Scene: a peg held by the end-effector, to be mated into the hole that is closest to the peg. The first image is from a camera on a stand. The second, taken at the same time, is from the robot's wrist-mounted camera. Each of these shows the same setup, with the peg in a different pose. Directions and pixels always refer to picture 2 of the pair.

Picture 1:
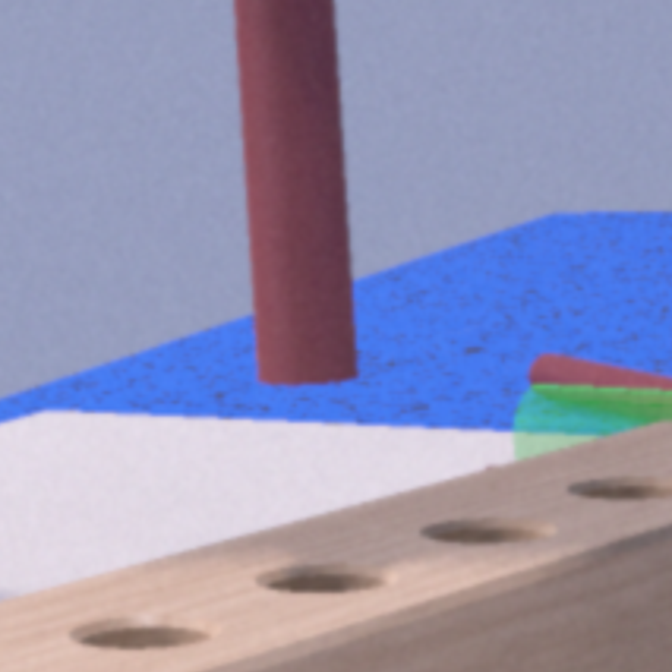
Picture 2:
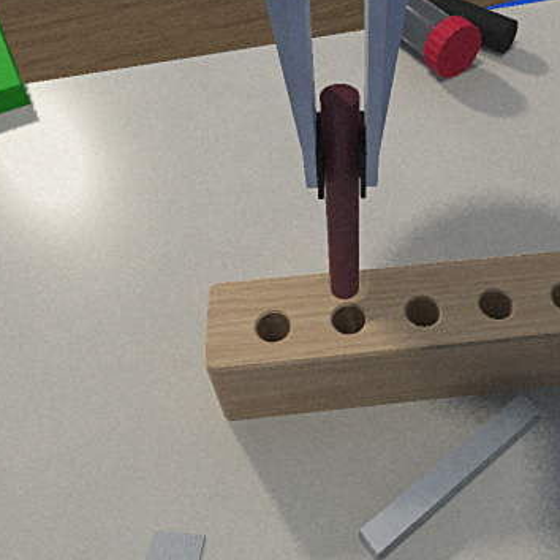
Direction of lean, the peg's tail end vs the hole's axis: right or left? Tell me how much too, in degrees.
0°
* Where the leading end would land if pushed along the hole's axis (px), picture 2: (345, 319)
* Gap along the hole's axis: 17.1 mm

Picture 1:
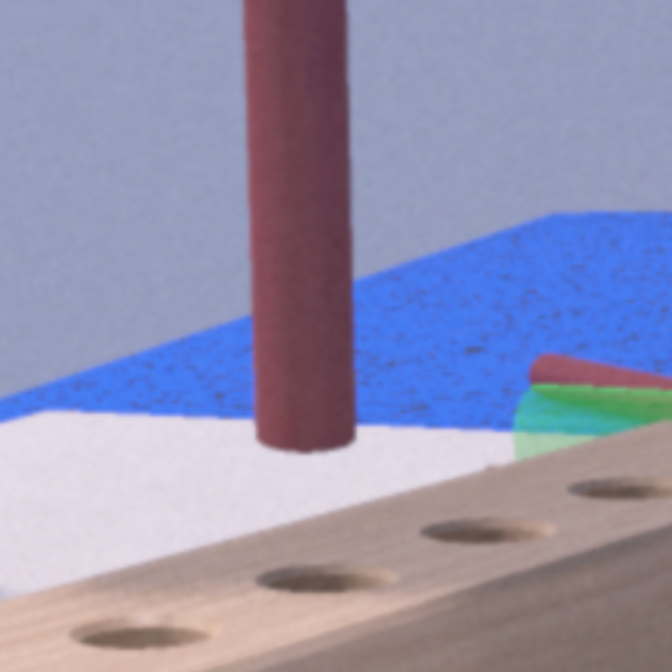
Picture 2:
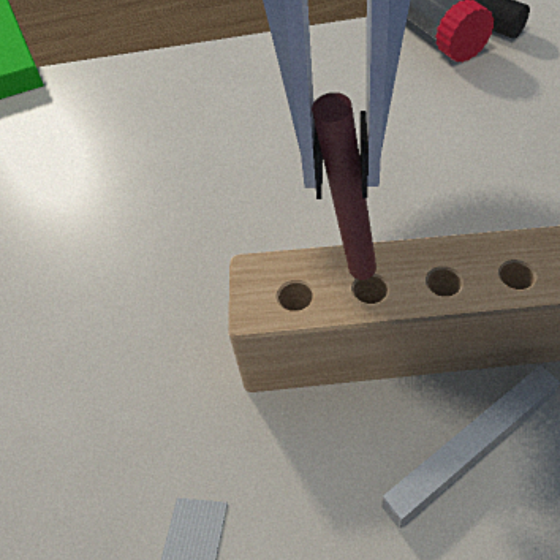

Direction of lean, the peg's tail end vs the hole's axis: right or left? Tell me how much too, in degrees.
Left, 5°
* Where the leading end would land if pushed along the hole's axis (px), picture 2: (362, 291)
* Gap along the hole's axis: 12.5 mm

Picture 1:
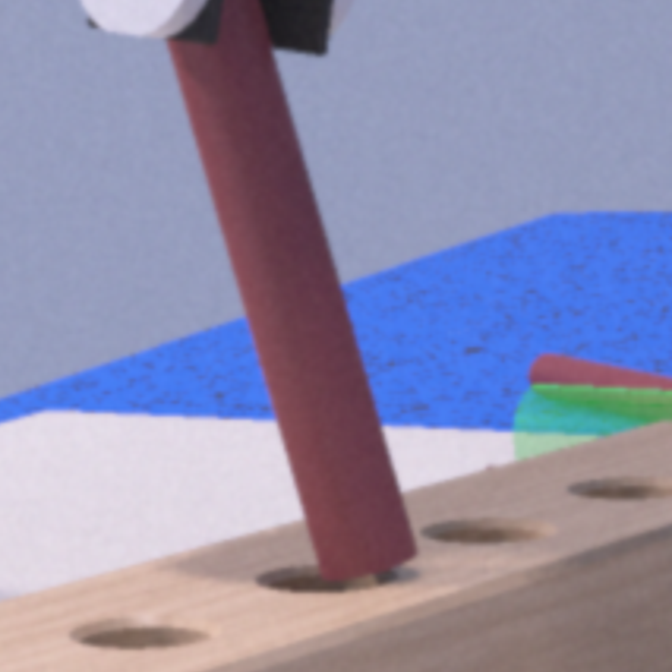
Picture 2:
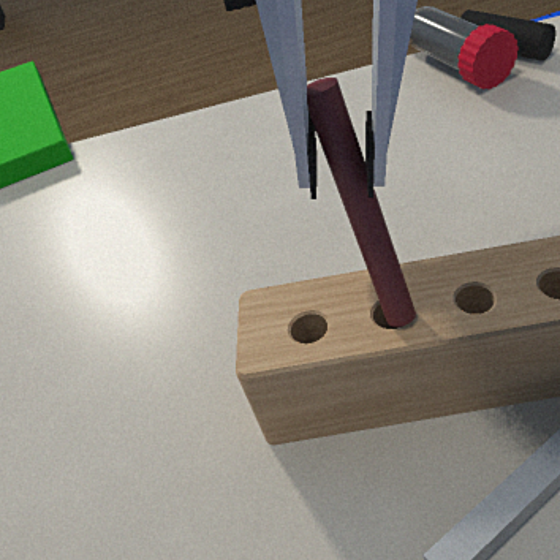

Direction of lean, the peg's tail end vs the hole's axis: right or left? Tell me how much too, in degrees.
Left, 8°
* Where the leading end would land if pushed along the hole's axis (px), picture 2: (401, 318)
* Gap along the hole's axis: 1.0 mm

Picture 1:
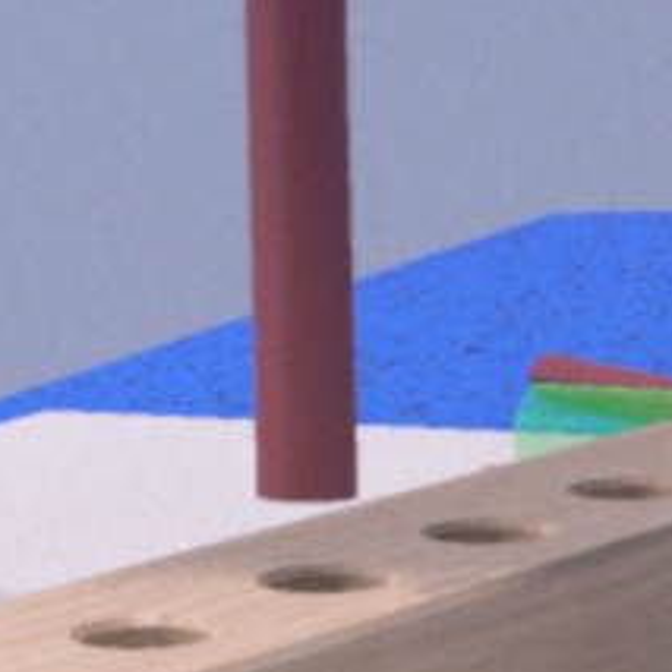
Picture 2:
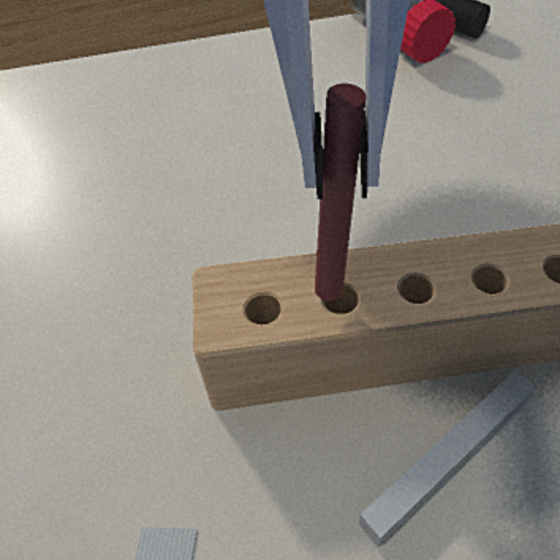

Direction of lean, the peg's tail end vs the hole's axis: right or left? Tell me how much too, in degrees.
Right, 4°
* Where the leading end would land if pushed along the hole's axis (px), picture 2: (329, 303)
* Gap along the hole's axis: 7.7 mm

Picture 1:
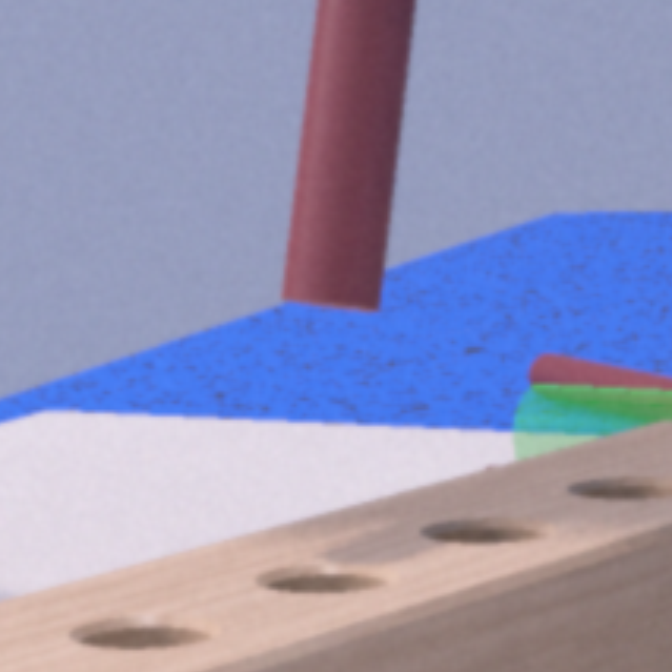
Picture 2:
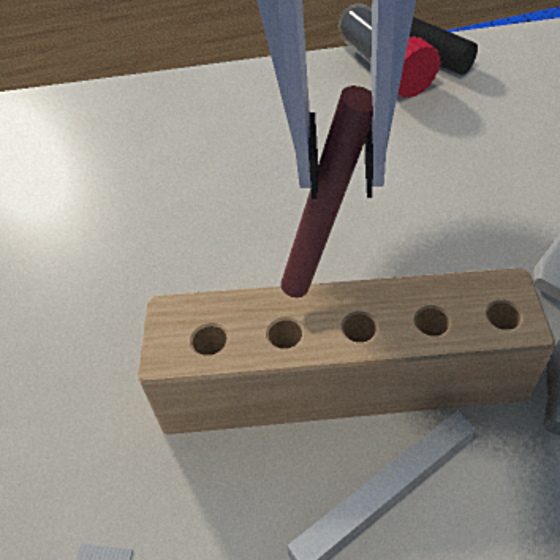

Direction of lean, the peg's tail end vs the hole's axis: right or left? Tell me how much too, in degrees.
Right, 14°
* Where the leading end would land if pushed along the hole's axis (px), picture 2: (298, 329)
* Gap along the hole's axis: 22.5 mm
